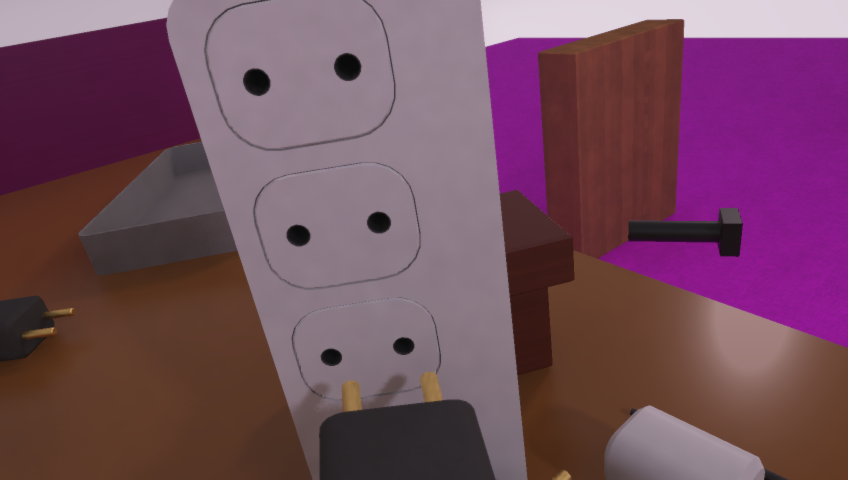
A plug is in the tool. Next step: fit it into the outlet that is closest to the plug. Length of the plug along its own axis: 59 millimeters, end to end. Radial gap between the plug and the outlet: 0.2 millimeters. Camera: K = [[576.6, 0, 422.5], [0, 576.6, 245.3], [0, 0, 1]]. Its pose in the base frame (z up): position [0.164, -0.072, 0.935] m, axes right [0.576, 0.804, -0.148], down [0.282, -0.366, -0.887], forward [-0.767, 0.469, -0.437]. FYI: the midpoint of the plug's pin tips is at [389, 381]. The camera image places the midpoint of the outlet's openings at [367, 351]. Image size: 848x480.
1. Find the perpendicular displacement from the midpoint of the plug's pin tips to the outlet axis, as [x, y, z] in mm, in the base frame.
[-2.9, -4.6, 2.0]

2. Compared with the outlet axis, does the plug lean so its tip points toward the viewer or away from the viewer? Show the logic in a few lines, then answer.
If it were straight, the plug would be seen about 39° from end-on
It's seen about 45° from end-on
Its back end leans 45 - 39 = 6° away from the viewer, so its tip points toward the viewer
=> toward

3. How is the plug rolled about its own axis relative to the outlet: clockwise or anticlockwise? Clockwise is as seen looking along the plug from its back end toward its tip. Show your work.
Across its tip, its midline runs from [341, 386] to [436, 375]
Matched to the outlet, that would run from [342, 391] to [436, 371]
So it's rolled about 8° clockwise
=> clockwise

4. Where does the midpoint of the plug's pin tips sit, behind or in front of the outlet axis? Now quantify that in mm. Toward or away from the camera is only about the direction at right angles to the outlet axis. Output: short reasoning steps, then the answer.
Tip at [389, 381], outlet at [367, 351]
Gap along the axis ≈ 10.7 mm
Pushed straight in, it lands at [389, 354]
Its miss has a component of 2.5 px away from the viewer
Scale that way ≈ 3.16 px/mm
Offset = 2.5 / 3.16 = 0.8 mm
=> behind, 0.8 mm

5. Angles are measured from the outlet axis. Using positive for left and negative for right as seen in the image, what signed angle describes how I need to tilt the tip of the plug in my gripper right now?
-6°

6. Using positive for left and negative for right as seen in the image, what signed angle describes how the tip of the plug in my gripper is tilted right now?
6°

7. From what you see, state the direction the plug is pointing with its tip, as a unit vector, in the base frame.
[-0.88, 0.46, 0.11]

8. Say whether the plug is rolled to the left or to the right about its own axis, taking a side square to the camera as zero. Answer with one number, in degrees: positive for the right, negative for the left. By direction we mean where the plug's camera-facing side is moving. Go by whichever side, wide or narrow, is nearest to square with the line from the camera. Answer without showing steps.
4
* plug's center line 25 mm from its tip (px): [402, 467]
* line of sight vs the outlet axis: 36 degrees
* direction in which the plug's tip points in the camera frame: [-0.15, -0.51, 0.84]
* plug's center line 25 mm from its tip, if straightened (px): [390, 460]
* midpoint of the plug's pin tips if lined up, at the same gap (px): [366, 378]
